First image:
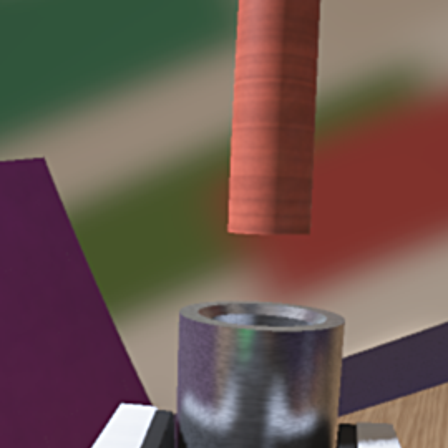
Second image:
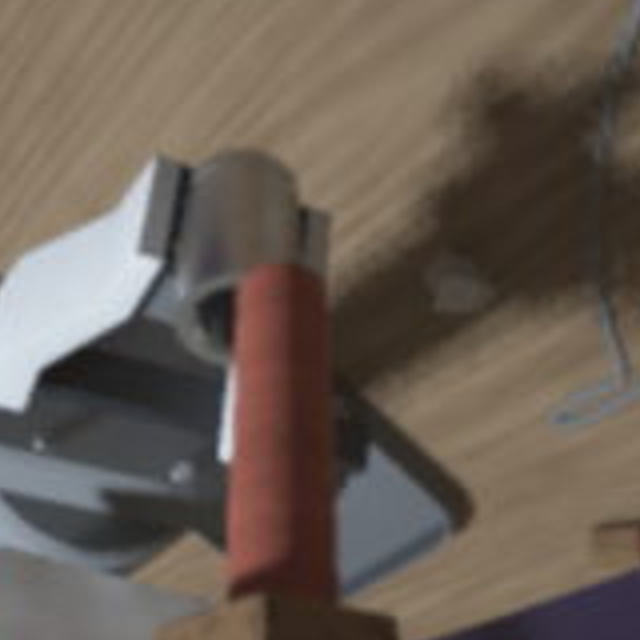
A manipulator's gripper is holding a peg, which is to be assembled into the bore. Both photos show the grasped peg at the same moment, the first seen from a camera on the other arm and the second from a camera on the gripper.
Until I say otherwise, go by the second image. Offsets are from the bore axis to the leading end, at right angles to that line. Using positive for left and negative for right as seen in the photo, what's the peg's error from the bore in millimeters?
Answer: -6.3 mm

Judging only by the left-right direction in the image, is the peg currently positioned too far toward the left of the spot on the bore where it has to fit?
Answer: No

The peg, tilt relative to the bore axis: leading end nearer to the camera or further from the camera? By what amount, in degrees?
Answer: 0 deg

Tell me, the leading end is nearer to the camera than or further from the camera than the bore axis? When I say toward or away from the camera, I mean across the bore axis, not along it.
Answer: nearer

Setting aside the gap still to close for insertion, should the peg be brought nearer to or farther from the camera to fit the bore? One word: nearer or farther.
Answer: farther

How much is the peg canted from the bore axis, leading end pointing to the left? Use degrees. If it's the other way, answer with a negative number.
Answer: -2

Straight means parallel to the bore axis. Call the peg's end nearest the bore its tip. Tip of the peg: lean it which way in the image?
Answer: Left

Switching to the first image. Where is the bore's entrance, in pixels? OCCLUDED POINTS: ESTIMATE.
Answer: [262, 314]

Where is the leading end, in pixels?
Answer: [269, 232]

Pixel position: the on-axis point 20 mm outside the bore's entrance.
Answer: [272, 154]

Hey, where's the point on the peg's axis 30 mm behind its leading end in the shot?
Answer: [278, 35]

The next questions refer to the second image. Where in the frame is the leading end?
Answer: [283, 294]

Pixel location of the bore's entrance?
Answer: [240, 322]

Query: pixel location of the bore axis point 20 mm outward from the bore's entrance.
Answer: [240, 421]

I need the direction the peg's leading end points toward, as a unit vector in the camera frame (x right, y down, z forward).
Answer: [0.00, -0.85, 0.53]

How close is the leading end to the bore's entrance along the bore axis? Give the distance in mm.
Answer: 9.6 mm

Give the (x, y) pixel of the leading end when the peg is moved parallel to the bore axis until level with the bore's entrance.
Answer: [281, 249]

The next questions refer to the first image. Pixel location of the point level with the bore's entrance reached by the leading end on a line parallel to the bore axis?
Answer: [265, 296]
